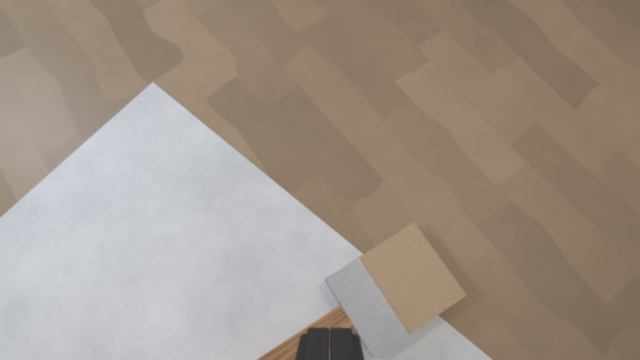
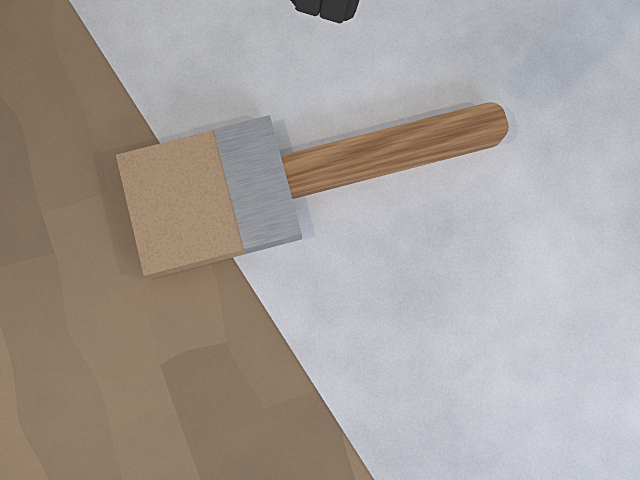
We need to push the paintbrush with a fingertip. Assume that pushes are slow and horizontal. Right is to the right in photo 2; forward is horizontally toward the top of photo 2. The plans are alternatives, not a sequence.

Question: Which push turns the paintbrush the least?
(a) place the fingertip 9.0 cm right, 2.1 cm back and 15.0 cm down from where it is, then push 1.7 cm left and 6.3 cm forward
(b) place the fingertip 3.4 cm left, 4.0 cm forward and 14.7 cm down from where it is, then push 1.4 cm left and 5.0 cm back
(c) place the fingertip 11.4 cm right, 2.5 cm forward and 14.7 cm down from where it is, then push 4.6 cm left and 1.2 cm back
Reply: (c)
